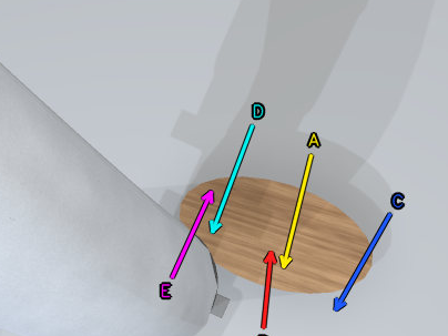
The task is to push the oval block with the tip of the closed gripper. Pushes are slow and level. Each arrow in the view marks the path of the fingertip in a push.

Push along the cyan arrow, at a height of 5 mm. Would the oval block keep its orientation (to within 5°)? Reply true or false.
false
